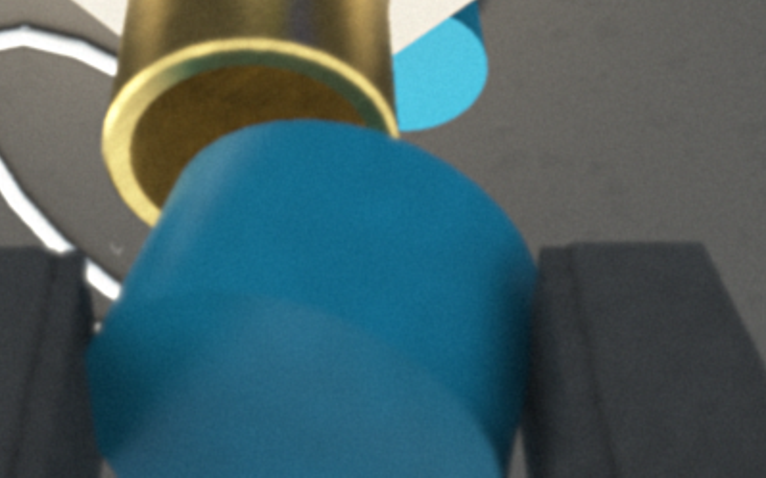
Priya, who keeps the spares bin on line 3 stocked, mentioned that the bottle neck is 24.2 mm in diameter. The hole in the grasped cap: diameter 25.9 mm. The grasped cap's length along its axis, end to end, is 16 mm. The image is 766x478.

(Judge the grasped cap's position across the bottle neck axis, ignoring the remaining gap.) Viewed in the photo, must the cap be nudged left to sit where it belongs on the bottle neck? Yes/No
Yes
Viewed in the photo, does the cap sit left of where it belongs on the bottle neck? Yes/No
No
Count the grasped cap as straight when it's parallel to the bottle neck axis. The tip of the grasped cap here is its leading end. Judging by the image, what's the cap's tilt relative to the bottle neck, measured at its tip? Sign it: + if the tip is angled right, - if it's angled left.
16.8°
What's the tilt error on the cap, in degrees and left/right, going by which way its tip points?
16.8° right
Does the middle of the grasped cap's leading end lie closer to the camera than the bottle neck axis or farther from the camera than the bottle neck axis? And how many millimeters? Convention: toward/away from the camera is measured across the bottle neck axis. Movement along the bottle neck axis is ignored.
0.6 mm farther
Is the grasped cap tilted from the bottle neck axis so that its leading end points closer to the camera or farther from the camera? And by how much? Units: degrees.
1.2 degrees farther
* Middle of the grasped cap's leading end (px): [349, 268]
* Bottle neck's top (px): [251, 158]
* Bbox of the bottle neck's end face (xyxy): [108, 48, 393, 255]
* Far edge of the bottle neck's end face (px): [253, 256]
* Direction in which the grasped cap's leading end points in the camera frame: [0.27, -0.51, 0.81]
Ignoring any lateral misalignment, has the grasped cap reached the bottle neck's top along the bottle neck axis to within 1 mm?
No
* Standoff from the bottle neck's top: 10.9 mm
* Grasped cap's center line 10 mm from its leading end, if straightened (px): [353, 381]
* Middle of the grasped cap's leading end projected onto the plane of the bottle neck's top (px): [346, 163]
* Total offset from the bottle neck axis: 7.7 mm
